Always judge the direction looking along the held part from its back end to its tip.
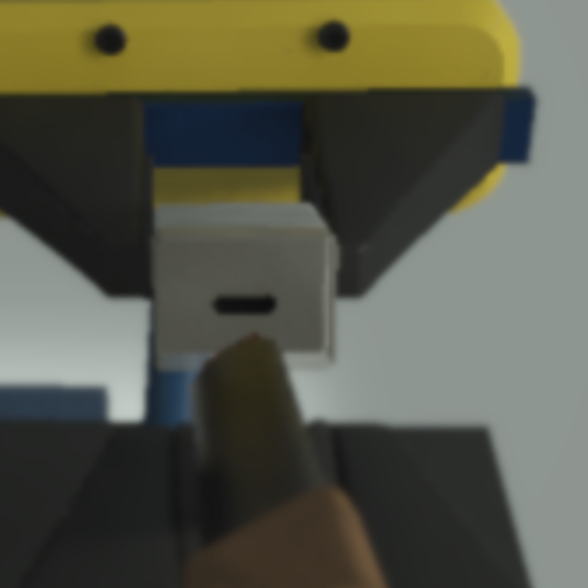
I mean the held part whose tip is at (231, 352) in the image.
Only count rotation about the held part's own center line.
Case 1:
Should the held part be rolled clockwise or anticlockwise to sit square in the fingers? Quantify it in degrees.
Clockwise, 30.6°
